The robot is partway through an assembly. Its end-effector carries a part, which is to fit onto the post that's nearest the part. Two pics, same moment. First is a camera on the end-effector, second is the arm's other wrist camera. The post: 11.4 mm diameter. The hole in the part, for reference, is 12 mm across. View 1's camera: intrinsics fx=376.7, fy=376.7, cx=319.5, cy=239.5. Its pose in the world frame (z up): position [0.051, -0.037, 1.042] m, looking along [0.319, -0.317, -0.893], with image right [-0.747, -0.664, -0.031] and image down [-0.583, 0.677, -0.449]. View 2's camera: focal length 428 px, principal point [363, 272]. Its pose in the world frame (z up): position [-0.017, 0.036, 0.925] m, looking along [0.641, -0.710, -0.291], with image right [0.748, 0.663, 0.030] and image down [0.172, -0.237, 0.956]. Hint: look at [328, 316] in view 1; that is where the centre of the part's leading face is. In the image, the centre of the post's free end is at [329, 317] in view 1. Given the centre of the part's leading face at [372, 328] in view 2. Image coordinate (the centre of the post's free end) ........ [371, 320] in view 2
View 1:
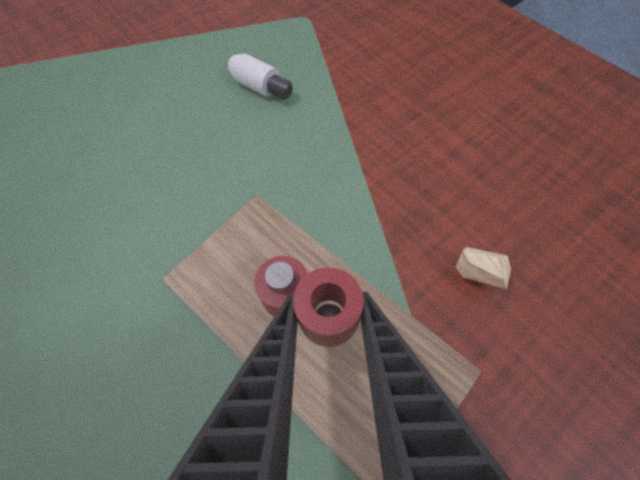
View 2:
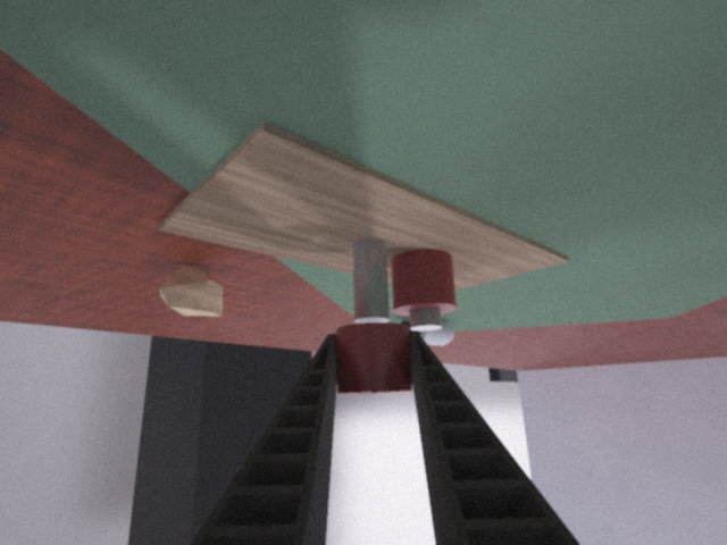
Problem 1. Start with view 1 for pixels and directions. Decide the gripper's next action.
It's lined up and straight, so push it straight on.
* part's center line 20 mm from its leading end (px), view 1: [328, 299]
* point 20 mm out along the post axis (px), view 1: [328, 302]
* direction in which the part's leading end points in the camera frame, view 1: [0.03, 0.45, 0.89]
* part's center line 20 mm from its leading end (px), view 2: [374, 392]
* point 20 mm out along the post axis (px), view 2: [374, 384]
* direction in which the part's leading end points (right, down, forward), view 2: [-0.03, -0.96, 0.29]
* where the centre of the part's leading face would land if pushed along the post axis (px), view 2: [372, 320]
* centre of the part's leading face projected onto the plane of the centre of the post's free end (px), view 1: [328, 317]
